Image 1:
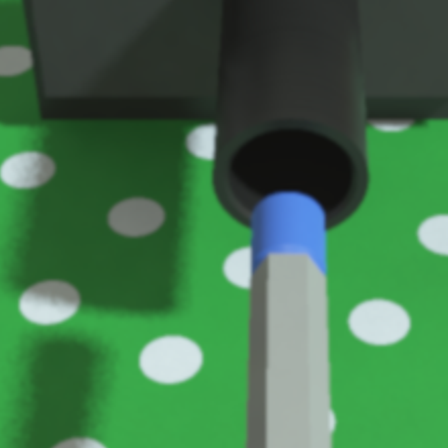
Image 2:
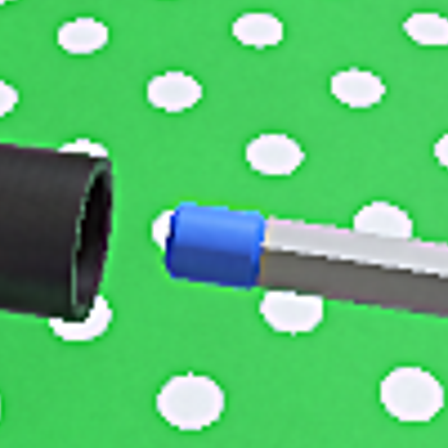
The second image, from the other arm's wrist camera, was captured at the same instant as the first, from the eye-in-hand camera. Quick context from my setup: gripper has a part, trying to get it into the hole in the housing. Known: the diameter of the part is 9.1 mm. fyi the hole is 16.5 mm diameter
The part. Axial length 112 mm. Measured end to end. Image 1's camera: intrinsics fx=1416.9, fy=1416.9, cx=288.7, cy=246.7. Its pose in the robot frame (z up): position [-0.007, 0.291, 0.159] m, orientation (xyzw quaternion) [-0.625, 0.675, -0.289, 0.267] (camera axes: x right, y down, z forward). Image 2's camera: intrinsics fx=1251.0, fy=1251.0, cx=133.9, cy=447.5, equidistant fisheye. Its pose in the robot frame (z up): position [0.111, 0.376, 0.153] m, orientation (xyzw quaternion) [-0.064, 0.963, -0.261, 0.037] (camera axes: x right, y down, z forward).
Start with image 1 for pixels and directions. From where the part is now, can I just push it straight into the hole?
Yes. It's lined up and straight, so guide it straight in.
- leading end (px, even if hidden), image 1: [287, 215]
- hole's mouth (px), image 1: [290, 180]
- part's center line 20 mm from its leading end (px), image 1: [288, 330]
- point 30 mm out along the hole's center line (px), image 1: [290, 349]
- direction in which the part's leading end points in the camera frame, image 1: [0.00, -0.68, 0.73]
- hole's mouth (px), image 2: [94, 239]
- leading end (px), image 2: [170, 240]
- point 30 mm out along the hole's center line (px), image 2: [339, 277]
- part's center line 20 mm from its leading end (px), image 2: [337, 264]
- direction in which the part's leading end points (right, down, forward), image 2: [-0.98, -0.16, 0.15]
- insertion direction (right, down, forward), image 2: [-0.98, -0.17, 0.14]
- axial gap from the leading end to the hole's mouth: 9.6 mm
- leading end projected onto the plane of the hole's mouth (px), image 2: [91, 228]
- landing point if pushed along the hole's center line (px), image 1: [287, 165]
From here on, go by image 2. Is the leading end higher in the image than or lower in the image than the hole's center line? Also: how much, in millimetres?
higher, 1.3 mm
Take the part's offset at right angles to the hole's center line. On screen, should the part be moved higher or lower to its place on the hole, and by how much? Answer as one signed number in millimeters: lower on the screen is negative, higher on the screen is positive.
-1.3 mm
